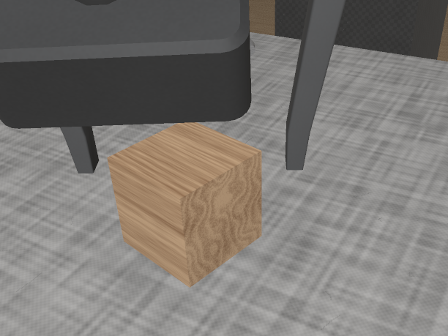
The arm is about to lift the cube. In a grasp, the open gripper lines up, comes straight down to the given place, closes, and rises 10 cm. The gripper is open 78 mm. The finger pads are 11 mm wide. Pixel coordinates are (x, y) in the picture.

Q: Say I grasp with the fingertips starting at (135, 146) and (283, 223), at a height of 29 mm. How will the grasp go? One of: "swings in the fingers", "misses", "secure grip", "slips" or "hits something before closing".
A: secure grip
